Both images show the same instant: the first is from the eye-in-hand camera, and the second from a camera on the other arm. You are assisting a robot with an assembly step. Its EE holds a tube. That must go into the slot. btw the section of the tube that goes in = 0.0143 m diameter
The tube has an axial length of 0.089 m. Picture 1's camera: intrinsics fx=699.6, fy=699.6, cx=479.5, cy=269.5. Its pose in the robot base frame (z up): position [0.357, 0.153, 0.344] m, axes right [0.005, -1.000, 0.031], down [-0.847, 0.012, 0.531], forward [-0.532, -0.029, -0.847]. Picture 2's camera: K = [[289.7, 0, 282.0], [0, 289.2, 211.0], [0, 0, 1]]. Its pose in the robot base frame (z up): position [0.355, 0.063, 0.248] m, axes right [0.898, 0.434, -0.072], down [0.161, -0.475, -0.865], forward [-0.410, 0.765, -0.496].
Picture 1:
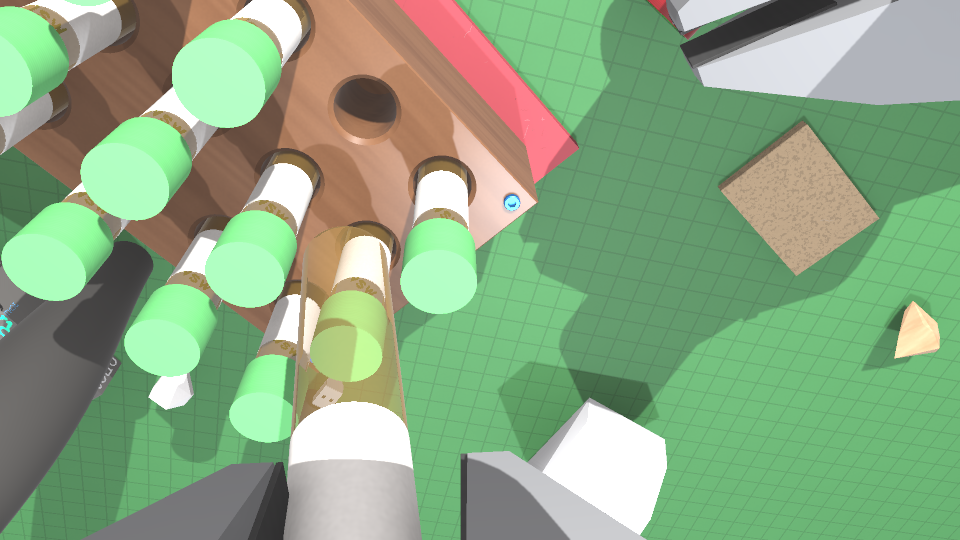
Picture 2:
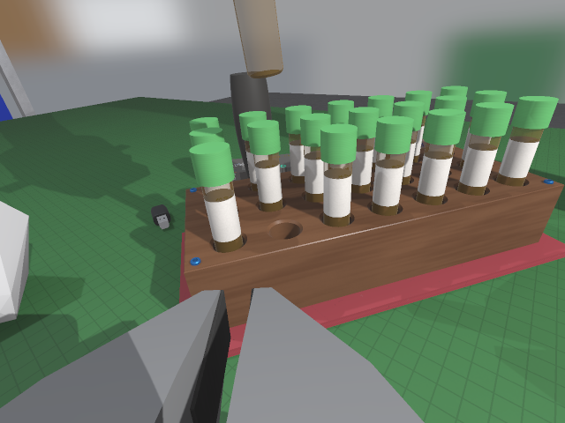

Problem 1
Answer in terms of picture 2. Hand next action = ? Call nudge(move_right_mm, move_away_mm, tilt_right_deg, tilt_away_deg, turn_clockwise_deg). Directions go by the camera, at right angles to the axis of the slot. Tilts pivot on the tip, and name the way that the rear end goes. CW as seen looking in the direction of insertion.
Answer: nudge(2.4, 4.3, 4, 7, 0)
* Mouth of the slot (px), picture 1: [364, 110]
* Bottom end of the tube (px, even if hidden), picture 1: [345, 259]
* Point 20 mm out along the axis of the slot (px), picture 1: [355, 138]
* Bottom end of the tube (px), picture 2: [265, 73]
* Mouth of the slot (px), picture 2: [284, 228]
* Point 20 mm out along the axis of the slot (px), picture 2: [281, 195]
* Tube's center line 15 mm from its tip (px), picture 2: [258, 29]
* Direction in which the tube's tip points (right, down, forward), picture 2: [0.14, 0.79, 0.60]
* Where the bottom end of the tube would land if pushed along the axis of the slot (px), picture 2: [280, 233]
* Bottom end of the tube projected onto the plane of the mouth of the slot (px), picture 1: [383, 111]

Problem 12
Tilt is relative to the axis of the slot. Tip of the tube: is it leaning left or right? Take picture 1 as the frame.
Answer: Left.

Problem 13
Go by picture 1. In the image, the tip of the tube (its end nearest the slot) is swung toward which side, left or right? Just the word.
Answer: left
